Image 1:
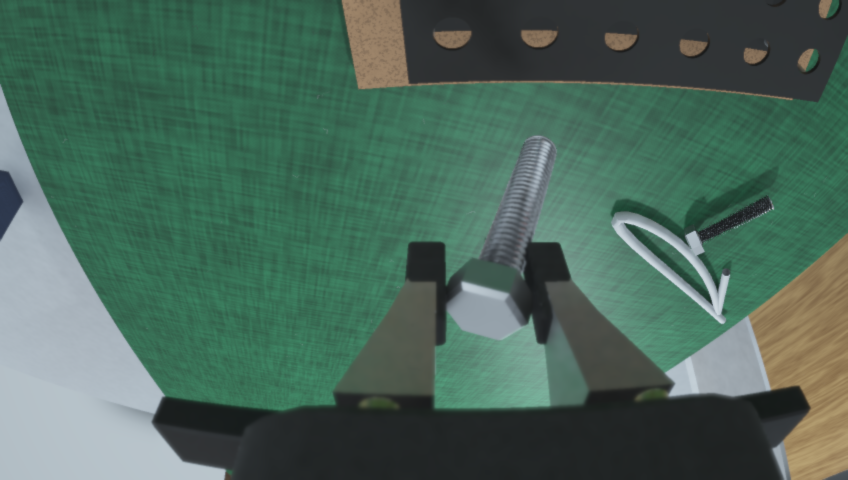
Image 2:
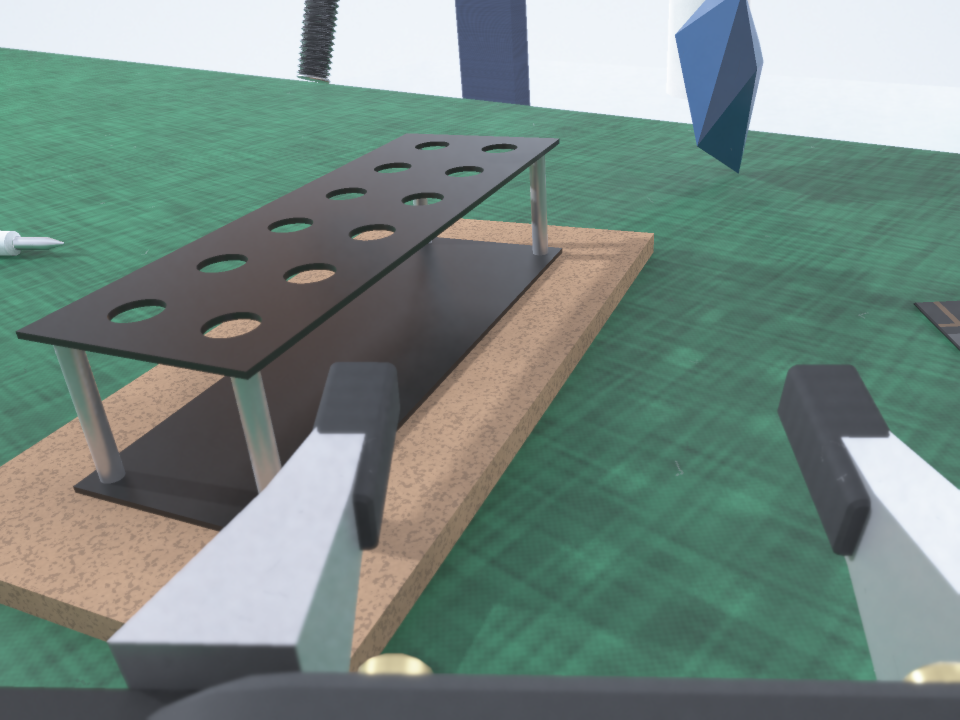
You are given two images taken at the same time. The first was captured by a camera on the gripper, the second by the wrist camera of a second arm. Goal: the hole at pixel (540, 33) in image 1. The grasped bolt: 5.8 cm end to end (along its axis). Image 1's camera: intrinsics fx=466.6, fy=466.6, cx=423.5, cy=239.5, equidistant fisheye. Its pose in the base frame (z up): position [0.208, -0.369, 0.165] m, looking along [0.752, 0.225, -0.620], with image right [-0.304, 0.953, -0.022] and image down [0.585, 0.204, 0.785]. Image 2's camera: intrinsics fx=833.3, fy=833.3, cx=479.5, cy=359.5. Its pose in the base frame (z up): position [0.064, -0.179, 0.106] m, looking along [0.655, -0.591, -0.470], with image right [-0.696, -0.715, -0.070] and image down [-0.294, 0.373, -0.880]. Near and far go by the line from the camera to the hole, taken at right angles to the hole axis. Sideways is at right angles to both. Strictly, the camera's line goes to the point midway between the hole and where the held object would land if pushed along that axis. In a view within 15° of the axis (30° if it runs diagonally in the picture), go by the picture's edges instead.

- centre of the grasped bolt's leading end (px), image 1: [539, 149]
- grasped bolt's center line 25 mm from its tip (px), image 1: [521, 206]
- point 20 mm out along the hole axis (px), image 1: [553, 68]
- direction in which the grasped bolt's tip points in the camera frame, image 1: [0.36, -0.69, 0.63]
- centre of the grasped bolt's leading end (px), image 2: [313, 80]
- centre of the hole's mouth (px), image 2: [392, 167]
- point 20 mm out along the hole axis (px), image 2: [384, 95]
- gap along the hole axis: 23.6 mm
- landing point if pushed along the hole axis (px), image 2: [326, 162]
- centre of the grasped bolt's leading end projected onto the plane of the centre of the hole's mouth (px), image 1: [528, 100]
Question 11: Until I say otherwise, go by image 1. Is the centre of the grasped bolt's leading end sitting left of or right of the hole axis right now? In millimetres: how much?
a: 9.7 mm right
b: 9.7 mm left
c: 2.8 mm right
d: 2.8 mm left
b
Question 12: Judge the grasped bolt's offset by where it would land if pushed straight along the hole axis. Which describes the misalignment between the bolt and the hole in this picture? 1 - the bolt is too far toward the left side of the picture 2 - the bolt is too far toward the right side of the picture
1
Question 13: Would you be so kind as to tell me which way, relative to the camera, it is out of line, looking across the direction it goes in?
Away from the camera
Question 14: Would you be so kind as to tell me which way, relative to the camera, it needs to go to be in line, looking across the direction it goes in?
Toward the camera
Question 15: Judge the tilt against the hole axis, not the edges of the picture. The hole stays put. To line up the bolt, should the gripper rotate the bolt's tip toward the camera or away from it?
Rotate the tip 12° toward the camera.
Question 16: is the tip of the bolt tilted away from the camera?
yes
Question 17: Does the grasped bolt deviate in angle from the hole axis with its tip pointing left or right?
right
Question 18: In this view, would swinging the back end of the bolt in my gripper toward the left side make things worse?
Yes
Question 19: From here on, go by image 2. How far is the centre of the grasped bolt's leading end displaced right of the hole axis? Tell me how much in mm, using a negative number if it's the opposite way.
-19.0
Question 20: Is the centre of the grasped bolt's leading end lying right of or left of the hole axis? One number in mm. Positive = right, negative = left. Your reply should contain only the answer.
-19.0
